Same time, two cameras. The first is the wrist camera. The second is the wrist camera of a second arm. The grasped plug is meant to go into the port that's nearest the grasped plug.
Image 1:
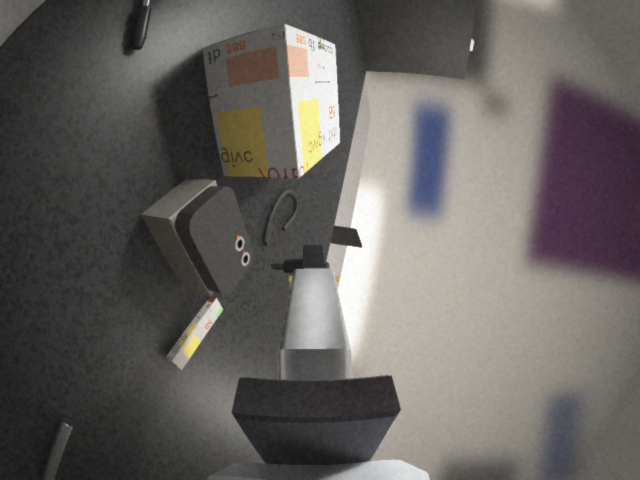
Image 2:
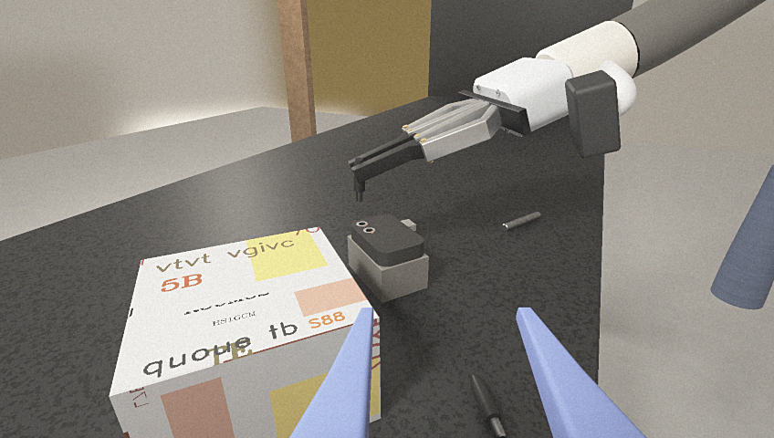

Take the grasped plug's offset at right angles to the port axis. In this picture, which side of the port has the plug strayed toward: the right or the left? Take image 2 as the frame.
It has strayed toward the left.
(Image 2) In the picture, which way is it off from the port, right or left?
left
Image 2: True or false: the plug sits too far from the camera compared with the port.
True
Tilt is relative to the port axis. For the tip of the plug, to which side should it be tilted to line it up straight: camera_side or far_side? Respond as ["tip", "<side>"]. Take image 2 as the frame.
["tip", "camera_side"]
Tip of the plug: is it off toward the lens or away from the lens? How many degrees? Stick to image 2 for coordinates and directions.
Away from the lens, 10°
